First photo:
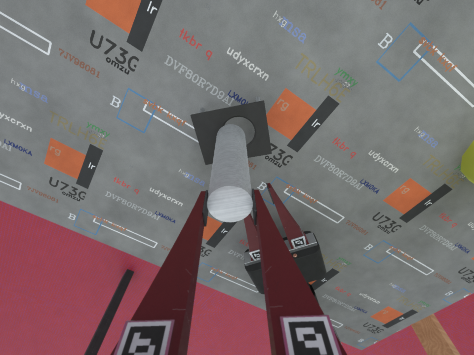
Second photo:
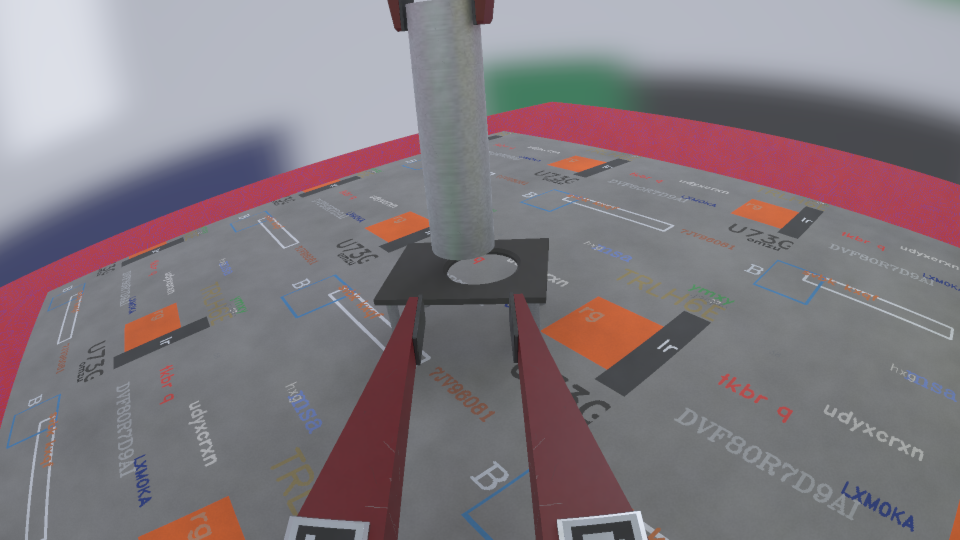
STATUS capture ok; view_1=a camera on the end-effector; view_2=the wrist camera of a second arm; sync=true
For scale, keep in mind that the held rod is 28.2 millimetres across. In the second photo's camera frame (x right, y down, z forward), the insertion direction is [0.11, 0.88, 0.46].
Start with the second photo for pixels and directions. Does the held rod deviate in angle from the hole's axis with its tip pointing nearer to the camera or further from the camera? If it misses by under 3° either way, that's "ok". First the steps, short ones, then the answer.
Tip at (463, 245)
50 mm back along its center line: (453, 136)
If it were straight, that would be at (448, 136)
The difference has a component of 0.5 px nearer to the camera
At about 0.49 px/mm, that's 0.5 / 0.49 = 1.0 mm
Its back end leans asin(1.0 / 50) = 1° that way, so its tip points further from the camera
Answer: ok

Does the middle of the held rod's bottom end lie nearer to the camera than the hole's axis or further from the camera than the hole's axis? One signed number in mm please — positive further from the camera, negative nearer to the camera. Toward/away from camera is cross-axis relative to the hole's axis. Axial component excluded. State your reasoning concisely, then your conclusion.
The second photo: tip at (463, 245), hole at (481, 264)
The first photo: tip at (230, 138), hole at (238, 133)
Let g be the gap along the axis, d the offset away from the second photo's camera, and s the offset to the right in the second photo
s ≈ -7.1 mm
In the second photo it looks 9.6 mm out along the axis: 0.89 g + 0.45 d + 0.01 s = 9.6
In the first photo it looks 5.3 mm out along the axis: 0.36 g - 0.83 d - 0.43 s = 5.3
Solving: g = 10.0 mm, d = 1.6 mm
Answer: 1.6

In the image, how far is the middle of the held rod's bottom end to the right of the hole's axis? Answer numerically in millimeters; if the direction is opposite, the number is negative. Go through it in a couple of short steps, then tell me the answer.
Tip at (463, 245), hole at (481, 264)
Gap along the axis ≈ 9.9 mm
Pushed straight in, it lands at (466, 265)
Its miss has a component of 15.6 px to the left
Scale that way ≈ 2.2 px/mm
Offset = 15.6 / 2.2 = 7.1 mm
Answer: -7.1

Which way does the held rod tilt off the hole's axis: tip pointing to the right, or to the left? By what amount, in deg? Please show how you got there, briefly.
Tip at (463, 245)
50 mm back along its center line: (453, 136)
If it were straight, that would be at (448, 136)
The difference has a component of 4.9 px to the right
At about 2.44 px/mm, that's 4.9 / 2.44 = 2.0 mm
Its back end leans asin(2.0 / 50) = 2° that way, so its tip points to the left
Answer: 2° left
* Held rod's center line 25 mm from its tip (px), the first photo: (230, 148)
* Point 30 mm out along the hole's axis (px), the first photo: (237, 145)
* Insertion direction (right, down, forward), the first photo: [0.03, -0.52, 0.85]
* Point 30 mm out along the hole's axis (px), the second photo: (474, 202)
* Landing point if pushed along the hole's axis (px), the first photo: (231, 134)
